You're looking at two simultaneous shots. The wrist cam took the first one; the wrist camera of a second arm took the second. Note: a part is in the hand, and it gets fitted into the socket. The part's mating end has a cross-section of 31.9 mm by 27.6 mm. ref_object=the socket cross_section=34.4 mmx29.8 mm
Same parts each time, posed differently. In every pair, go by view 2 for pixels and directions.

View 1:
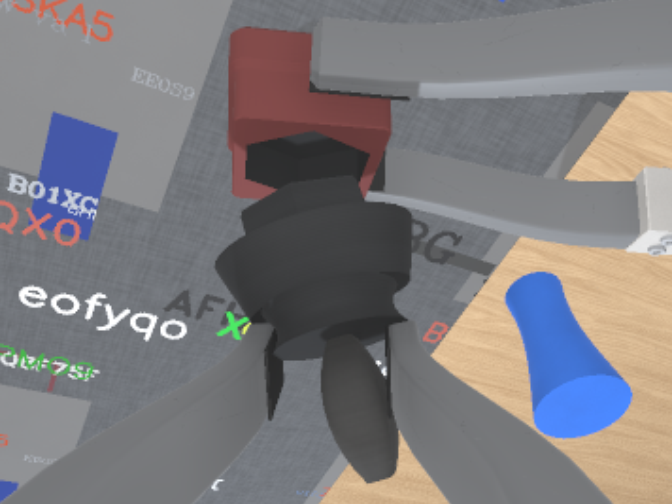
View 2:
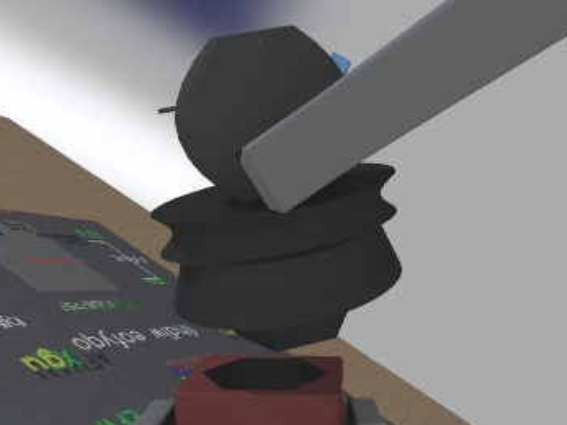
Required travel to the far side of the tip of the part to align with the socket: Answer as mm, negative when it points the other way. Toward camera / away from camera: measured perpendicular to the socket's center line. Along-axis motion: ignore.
-0.4
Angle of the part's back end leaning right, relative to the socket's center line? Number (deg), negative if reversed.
-7
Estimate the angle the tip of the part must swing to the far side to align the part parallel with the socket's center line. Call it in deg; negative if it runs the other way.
-16
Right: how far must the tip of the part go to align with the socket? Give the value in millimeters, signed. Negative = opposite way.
-7.8
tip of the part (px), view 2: (293,322)
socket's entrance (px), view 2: (265,372)
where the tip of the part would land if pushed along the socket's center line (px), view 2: (294,371)
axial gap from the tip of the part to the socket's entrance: 13.4 mm

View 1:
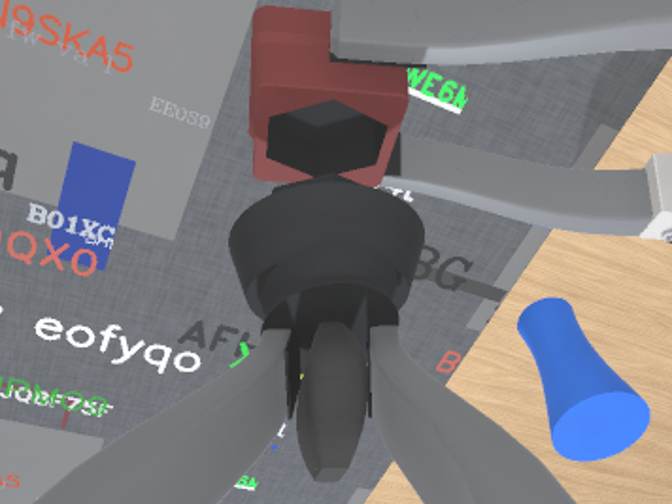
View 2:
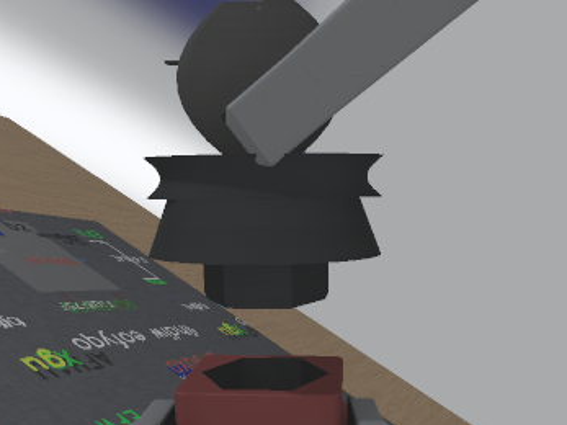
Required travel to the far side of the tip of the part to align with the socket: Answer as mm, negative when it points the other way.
-0.1
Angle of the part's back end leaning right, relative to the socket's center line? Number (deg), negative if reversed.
0
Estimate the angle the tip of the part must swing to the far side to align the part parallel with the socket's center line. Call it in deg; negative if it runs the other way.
0
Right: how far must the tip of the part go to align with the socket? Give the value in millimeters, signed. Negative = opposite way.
-0.8
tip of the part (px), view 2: (266,299)
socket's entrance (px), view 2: (265,372)
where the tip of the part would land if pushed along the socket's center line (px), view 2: (267,372)
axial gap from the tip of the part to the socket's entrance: 19.7 mm
